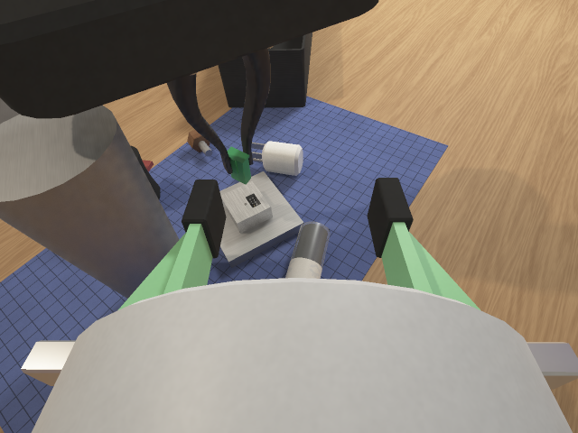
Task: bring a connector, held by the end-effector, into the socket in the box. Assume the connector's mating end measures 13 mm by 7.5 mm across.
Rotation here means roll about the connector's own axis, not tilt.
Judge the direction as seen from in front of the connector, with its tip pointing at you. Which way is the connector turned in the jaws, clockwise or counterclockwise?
clockwise
